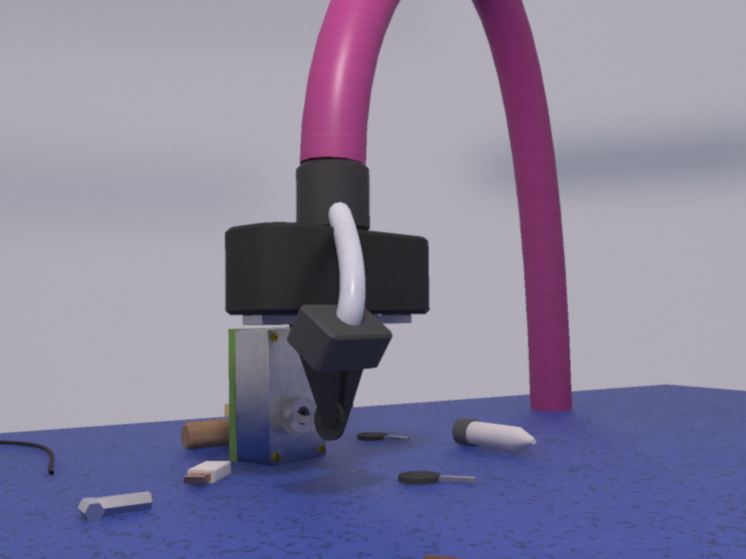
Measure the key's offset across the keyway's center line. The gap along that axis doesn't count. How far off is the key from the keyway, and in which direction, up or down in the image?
1.5 mm down
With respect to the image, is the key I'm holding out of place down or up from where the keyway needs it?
down
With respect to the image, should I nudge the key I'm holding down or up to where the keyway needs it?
up
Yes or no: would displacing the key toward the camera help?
No
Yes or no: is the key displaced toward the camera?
Yes
